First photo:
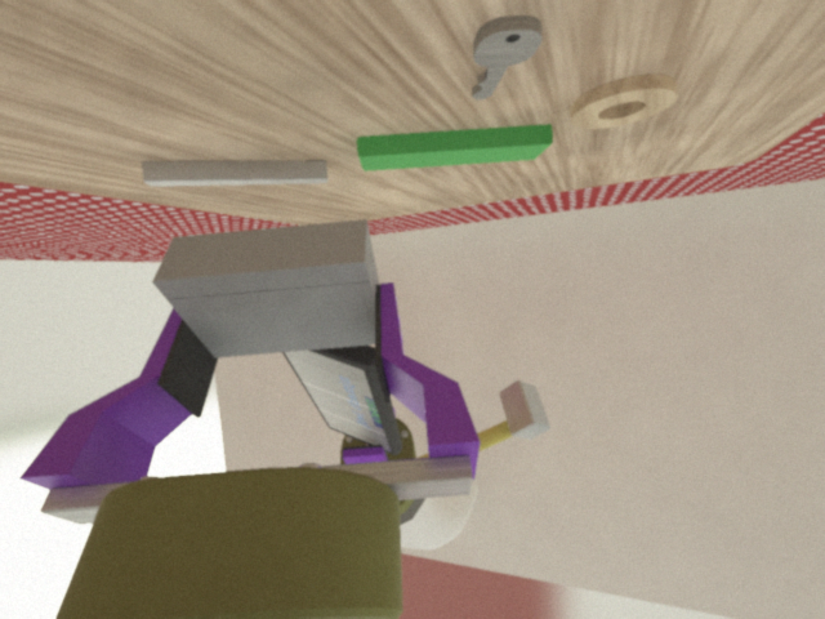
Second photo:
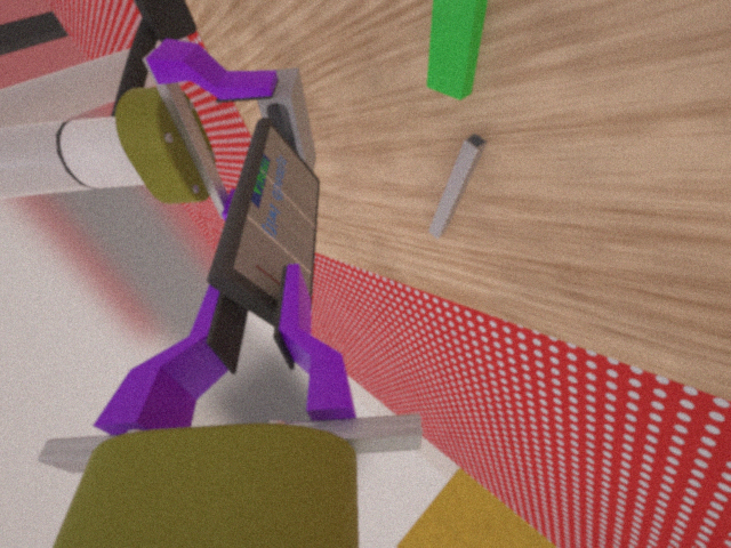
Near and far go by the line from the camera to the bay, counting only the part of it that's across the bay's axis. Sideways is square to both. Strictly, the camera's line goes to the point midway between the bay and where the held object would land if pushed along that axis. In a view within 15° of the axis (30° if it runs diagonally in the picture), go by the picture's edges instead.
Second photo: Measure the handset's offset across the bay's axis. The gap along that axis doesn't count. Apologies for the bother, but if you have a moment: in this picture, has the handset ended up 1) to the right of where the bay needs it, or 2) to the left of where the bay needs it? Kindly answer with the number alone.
1
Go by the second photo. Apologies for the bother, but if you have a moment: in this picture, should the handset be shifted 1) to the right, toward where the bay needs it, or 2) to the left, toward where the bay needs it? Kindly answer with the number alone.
2
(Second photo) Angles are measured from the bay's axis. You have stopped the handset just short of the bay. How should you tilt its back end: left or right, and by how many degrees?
Left, 2°
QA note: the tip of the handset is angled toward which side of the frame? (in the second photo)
Left
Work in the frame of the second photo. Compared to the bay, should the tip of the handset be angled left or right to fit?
Right.
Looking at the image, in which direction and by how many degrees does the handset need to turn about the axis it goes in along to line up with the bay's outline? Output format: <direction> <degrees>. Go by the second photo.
clockwise 26
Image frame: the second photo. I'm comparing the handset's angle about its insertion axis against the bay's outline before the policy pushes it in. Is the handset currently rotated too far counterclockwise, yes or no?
Yes.
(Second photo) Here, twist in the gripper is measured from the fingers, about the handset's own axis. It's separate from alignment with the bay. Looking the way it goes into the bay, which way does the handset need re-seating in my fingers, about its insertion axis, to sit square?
Clockwise
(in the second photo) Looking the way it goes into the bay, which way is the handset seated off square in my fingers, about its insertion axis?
Counterclockwise
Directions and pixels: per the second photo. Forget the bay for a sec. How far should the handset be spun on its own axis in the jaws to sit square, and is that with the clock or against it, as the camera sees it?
26 degrees with the clock
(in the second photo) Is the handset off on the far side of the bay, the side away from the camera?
No
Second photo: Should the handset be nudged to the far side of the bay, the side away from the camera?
Yes
